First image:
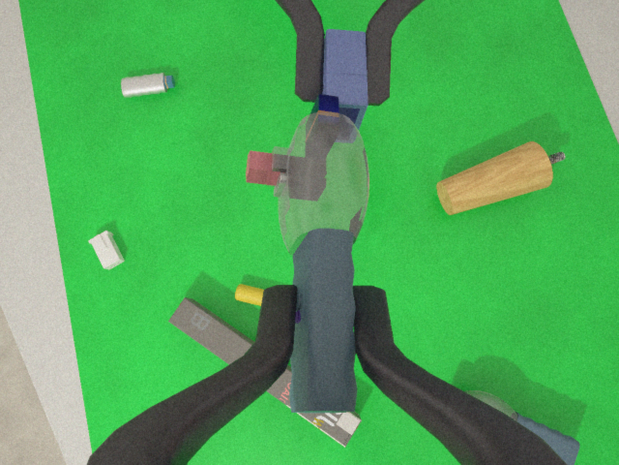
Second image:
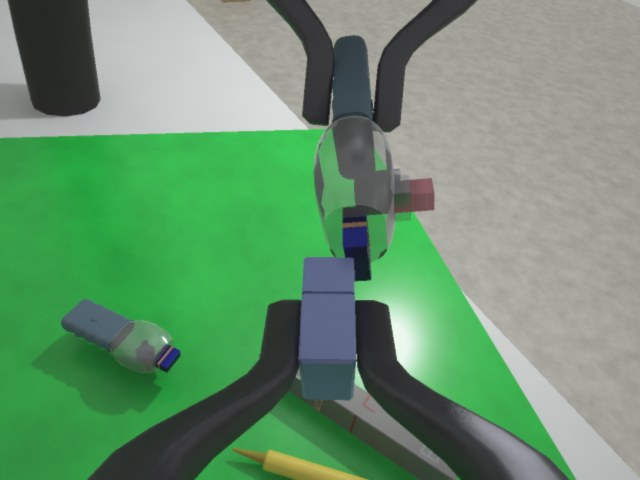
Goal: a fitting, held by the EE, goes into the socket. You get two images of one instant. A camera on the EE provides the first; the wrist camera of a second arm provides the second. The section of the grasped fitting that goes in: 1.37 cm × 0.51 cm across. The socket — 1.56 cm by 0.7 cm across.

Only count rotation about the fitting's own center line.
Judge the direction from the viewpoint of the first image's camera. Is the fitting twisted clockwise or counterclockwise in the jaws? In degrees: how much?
clockwise, 15°
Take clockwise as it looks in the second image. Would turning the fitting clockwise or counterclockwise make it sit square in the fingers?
clockwise
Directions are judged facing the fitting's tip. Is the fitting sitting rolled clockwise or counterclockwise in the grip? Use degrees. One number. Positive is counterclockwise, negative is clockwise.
15
